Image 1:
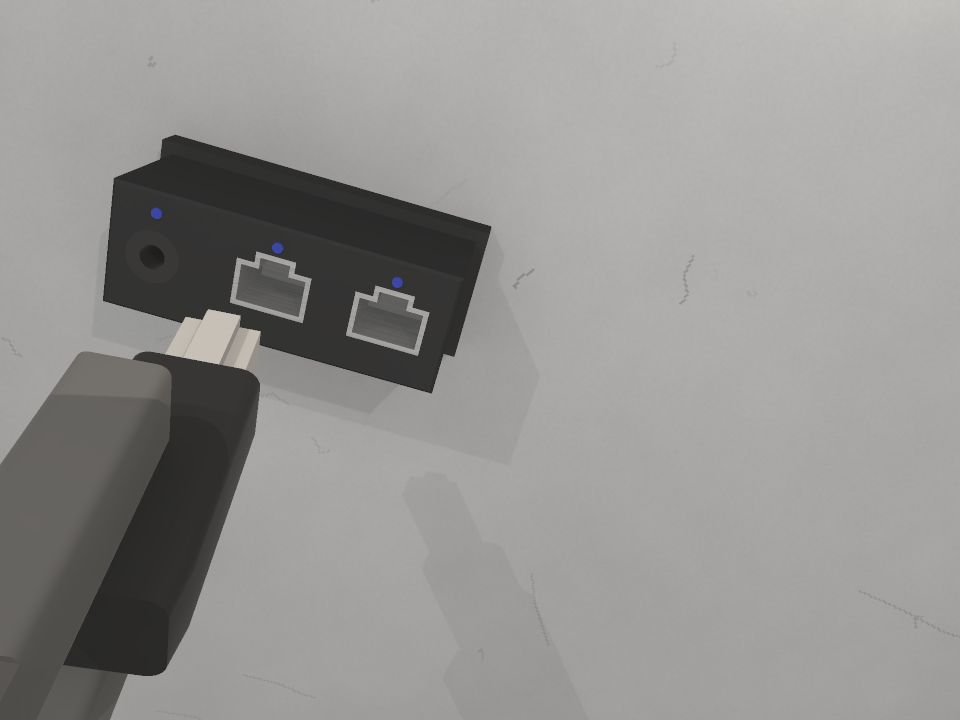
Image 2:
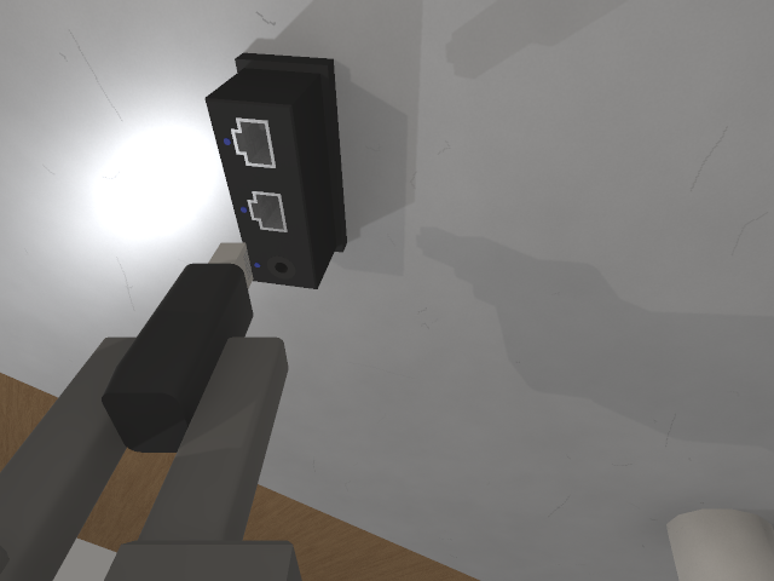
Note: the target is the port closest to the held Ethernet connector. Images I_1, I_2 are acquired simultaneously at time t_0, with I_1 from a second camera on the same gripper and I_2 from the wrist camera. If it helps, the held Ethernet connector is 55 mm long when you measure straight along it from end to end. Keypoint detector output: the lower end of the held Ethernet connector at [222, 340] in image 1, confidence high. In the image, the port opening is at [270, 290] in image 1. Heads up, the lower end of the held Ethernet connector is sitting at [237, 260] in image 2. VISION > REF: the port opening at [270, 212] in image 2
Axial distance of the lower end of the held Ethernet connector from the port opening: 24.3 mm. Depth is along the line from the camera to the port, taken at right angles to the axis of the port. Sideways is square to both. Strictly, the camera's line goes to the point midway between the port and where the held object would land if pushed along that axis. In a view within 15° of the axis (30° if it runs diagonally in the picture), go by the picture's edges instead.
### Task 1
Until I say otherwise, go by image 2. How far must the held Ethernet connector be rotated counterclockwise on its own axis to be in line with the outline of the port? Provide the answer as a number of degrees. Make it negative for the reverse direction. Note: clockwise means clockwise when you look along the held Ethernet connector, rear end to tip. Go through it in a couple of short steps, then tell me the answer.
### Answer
Across its tip, its midline runs from [221, 260] to [253, 260]
Matched to the port, that would run from [221, 260] to [253, 261]
So it's rolled about 1° counterclockwise
So: -1

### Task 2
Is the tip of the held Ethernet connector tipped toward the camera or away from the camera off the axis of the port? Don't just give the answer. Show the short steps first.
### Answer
Tip at [237, 260]
50 mm back along its center line: [162, 402]
If it were straight, that would be at [129, 419]
The difference has a component of 23.7 px toward the camera
At about 2.34 px/mm, that's 23.7 / 2.34 = 10.1 mm
Its rear end leans asin(10.1 / 50) = 12° that way, so its tip points away from the camera
So: away

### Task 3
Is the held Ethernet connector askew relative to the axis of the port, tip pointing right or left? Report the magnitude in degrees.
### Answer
4° left

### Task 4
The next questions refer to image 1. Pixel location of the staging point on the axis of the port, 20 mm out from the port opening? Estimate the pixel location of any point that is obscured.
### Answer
[232, 329]

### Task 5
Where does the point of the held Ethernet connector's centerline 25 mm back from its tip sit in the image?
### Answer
[175, 443]

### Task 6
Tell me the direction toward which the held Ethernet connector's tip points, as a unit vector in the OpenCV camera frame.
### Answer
[0.00, -0.57, 0.82]

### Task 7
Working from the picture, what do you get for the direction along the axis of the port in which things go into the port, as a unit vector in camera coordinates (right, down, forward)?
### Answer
[0.08, -0.40, 0.92]

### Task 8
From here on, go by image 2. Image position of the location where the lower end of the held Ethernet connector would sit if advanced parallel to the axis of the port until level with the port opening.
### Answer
[270, 212]

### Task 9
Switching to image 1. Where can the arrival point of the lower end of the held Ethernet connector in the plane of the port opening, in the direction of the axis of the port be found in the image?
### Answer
[269, 291]
